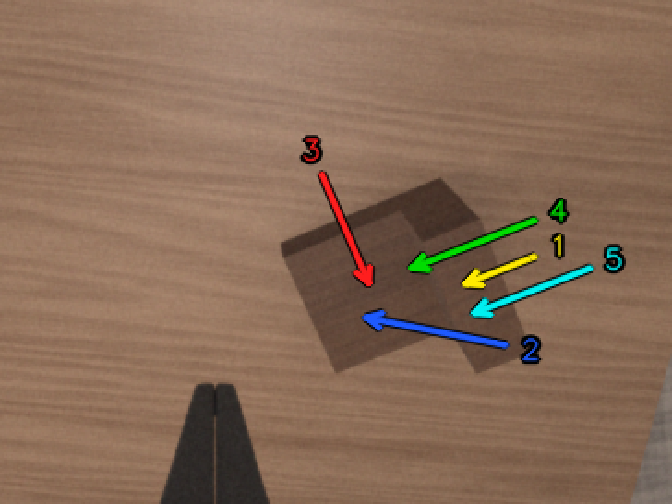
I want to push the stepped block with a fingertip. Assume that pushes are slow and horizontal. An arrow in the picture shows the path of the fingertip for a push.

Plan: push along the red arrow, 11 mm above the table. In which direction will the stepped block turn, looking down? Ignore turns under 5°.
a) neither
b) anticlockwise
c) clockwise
b
